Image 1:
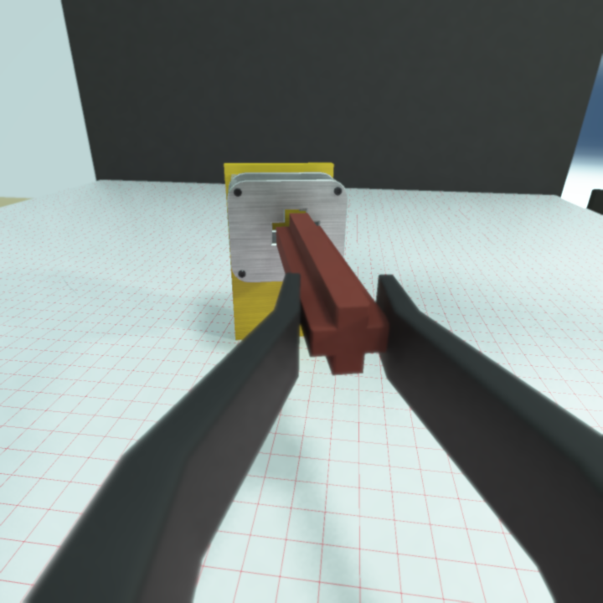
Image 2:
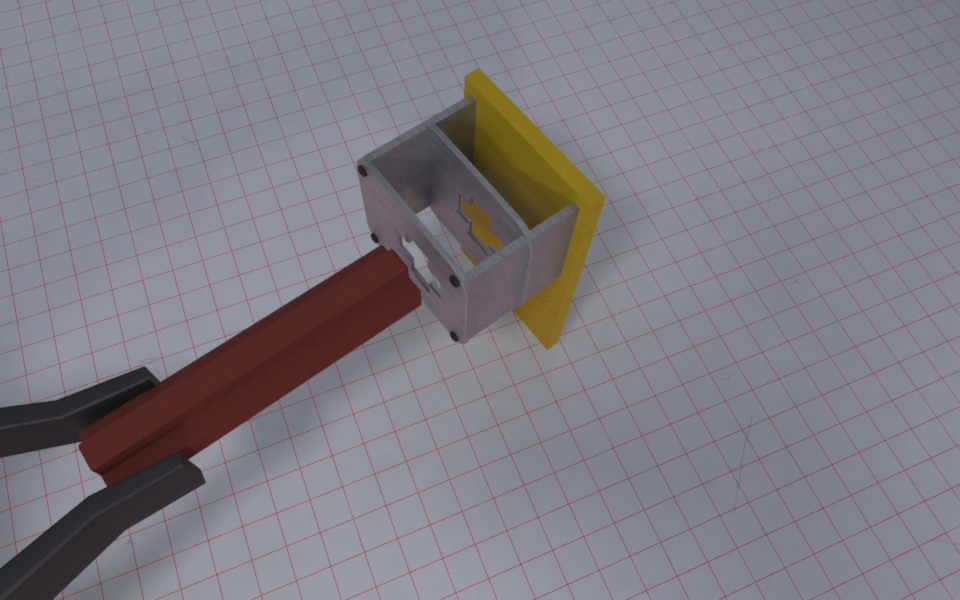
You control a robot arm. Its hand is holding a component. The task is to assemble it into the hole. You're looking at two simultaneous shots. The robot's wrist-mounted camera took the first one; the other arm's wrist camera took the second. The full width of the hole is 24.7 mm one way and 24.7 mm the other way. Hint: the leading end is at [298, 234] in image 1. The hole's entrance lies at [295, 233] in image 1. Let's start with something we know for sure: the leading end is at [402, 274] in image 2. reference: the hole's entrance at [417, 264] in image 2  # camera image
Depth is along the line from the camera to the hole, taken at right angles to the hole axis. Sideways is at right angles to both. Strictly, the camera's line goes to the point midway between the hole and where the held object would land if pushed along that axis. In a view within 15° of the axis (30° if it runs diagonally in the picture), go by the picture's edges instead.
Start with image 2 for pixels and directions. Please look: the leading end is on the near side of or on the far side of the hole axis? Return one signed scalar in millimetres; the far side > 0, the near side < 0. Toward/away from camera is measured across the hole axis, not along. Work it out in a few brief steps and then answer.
Image 2: leading end at [402, 274], hole at [417, 264]
Image 1: leading end at [298, 234], hole at [295, 233]
Let g be the gap along the axis, d the offset away from image 2's camera, and s the offset downward in image 2
s ≈ 0.1 mm
In image 2 it looks 6.1 mm out along the axis: 0.97 g + 0.25 d = 6.1
In image 1 it looks 0.8 mm across the axis (right is positive): -0.77 d + 0.64 s = 0.8
Solving: g = 6.5 mm, d = -1.0 mm
Final answer: -1.0

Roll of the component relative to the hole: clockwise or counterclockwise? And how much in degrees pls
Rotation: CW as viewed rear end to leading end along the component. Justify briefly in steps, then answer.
Across its leading end, its midline runs from [384, 251] to [421, 296]
Matched to the hole, that would run from [384, 251] to [421, 296]
So it's rolled about 0°
Final answer: 0°

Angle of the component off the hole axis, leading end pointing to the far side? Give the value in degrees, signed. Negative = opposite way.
0
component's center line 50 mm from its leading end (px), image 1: [314, 268]
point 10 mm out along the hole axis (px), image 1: [298, 238]
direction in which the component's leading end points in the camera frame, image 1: [-0.14, -0.43, 0.89]
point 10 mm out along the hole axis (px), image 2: [393, 279]
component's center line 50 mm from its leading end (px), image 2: [274, 356]
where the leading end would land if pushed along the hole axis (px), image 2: [418, 264]
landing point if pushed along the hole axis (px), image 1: [296, 231]
